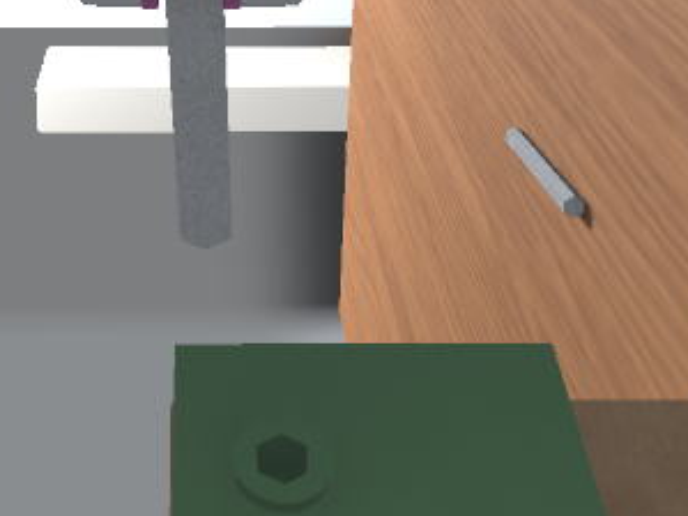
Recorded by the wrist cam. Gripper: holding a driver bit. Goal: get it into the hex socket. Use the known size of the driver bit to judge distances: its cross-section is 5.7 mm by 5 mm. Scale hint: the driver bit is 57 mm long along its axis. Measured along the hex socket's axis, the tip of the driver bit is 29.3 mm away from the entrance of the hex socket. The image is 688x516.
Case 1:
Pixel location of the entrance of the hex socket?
[282, 458]

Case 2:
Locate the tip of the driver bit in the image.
[206, 231]

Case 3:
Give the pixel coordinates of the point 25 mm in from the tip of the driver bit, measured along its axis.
[196, 18]

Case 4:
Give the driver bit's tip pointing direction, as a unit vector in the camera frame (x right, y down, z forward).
[0.04, 0.83, 0.56]

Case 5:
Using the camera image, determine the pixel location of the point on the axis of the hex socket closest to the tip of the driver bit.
[295, 263]

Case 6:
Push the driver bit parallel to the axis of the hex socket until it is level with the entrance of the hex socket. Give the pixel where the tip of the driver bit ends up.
[204, 425]

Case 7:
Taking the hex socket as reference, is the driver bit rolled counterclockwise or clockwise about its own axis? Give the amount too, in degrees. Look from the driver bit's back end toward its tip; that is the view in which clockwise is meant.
0°

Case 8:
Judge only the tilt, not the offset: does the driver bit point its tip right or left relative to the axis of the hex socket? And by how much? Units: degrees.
right, 2°

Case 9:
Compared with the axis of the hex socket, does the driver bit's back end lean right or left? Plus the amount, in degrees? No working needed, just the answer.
left, 2°

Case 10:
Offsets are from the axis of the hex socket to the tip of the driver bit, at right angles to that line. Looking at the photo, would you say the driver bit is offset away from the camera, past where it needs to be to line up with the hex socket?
Yes

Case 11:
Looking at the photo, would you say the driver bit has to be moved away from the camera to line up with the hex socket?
No
